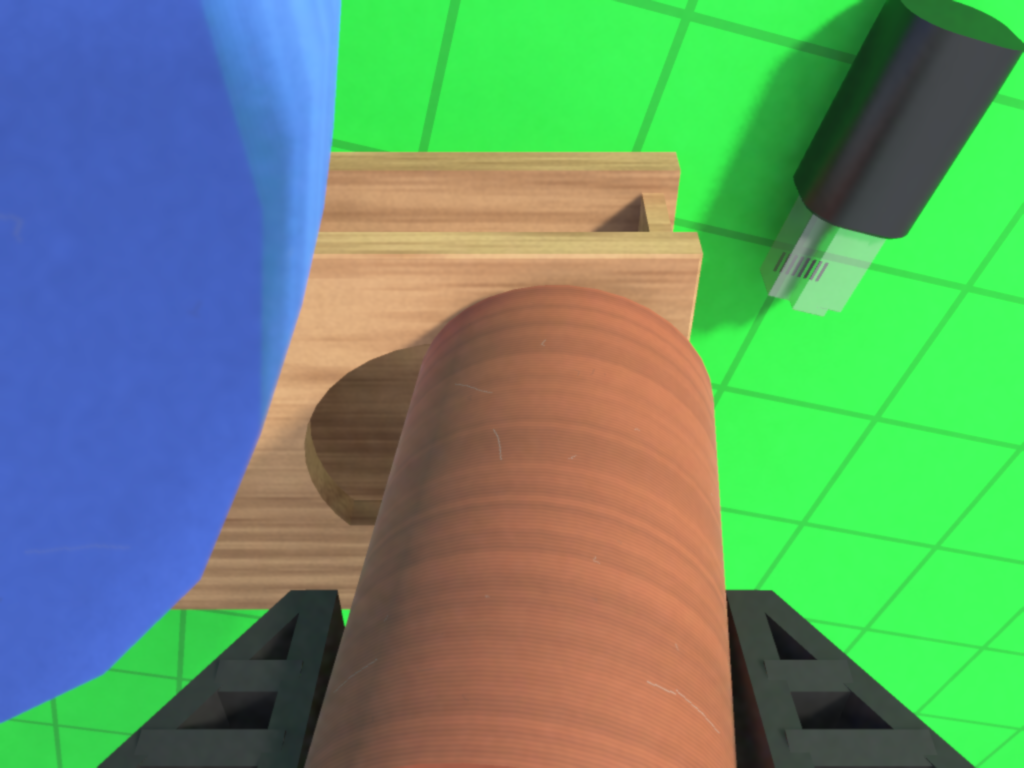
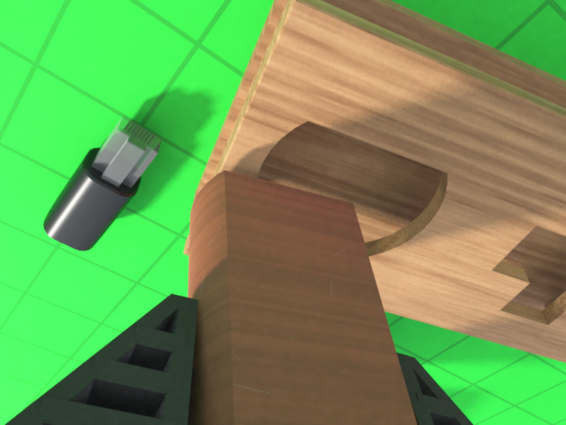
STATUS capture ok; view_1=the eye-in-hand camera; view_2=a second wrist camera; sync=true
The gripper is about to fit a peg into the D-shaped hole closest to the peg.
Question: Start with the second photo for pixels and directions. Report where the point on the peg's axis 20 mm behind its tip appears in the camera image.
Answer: [281, 286]

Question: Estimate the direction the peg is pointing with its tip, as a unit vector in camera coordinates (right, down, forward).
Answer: [-0.10, -0.69, 0.71]

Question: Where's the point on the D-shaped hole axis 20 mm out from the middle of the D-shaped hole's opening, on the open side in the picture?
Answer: [359, 253]

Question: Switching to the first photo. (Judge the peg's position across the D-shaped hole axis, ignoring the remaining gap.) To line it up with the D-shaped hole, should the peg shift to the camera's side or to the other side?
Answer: the other side

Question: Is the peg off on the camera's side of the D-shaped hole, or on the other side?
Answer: the camera's side

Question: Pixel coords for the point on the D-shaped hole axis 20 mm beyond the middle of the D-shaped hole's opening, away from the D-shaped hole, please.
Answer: [454, 573]

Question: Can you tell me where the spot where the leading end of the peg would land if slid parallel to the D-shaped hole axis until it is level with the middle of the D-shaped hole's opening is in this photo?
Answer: [562, 394]

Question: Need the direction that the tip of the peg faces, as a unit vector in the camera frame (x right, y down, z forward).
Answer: [0.11, -0.65, 0.75]

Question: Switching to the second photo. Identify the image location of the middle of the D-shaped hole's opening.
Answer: [350, 193]

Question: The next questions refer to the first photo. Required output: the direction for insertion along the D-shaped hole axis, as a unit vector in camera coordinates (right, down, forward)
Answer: [0.00, -0.66, 0.75]

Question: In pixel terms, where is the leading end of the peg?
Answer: [563, 406]

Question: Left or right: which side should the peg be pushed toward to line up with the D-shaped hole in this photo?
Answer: left

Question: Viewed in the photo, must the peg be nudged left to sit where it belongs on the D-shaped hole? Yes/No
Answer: Yes

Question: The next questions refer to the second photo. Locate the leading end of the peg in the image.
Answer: [272, 220]

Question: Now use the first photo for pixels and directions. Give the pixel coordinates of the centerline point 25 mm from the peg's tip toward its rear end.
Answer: [546, 551]

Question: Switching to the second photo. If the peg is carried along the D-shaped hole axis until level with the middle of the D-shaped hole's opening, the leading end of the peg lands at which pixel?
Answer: [273, 214]

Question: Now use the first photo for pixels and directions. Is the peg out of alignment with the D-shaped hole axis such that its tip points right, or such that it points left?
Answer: Right

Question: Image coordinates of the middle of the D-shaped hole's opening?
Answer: [460, 462]
